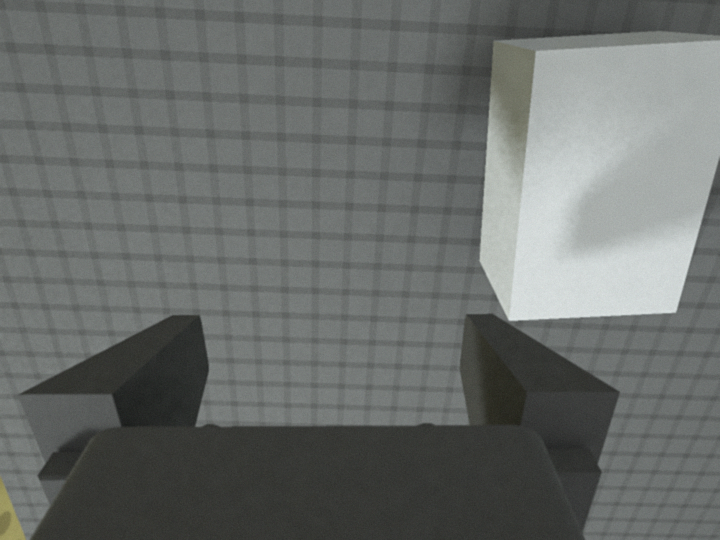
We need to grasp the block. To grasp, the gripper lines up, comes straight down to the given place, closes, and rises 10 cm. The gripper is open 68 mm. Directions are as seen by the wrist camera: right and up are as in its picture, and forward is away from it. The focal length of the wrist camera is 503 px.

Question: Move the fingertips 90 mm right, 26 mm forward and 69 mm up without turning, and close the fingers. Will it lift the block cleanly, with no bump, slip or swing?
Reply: No.

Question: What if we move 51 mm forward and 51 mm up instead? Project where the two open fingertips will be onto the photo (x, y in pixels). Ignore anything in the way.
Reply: (248, 182) and (433, 181)

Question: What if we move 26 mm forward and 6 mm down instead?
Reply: (230, 350) and (445, 349)
